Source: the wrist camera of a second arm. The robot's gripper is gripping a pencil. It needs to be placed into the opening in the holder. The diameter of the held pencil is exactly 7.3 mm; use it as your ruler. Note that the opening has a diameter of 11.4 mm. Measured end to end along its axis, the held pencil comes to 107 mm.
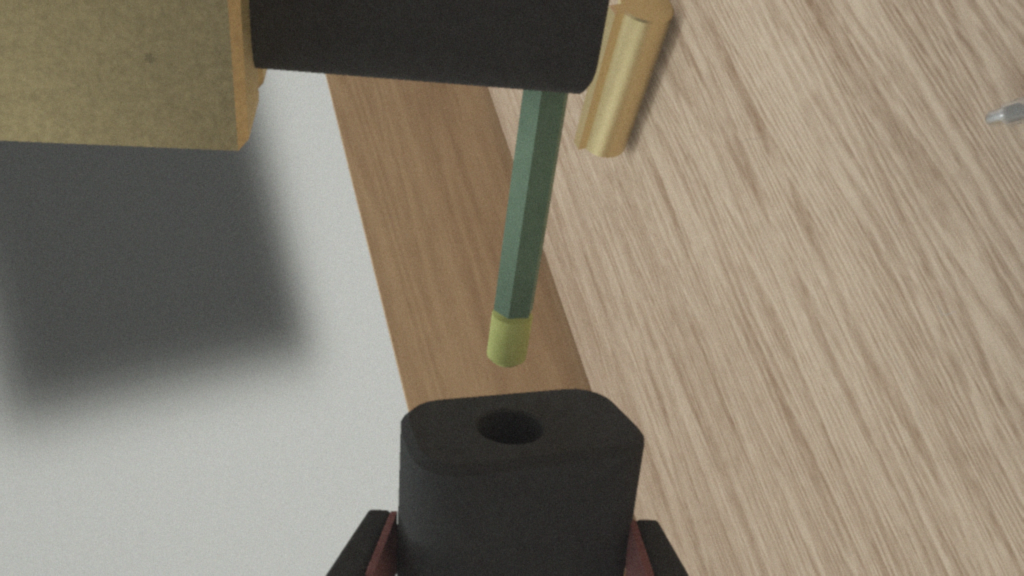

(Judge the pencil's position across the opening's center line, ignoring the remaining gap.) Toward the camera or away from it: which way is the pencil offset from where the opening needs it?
Away
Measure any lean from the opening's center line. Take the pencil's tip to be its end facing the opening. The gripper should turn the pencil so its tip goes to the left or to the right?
So the tip goes to the right.
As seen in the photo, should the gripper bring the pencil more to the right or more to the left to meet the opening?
It should bring it more to the right.
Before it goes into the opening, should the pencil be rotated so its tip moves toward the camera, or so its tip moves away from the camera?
It should be rotated so its tip moves toward the camera.
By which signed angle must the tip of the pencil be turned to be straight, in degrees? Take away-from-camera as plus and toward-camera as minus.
-10°
